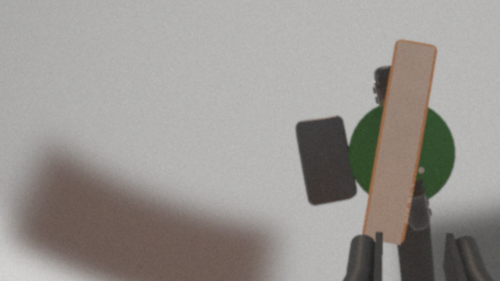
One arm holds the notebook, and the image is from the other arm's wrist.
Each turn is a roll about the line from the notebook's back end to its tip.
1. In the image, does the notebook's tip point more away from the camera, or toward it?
Toward
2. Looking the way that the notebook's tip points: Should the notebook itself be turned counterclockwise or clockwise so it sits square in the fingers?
Clockwise
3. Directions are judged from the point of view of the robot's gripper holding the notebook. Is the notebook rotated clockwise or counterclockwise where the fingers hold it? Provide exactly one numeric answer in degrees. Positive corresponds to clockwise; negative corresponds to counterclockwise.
-24
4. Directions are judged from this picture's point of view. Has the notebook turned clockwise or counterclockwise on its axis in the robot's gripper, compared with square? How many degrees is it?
Clockwise, 24 deg
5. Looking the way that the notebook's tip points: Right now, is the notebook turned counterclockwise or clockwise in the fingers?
Counterclockwise
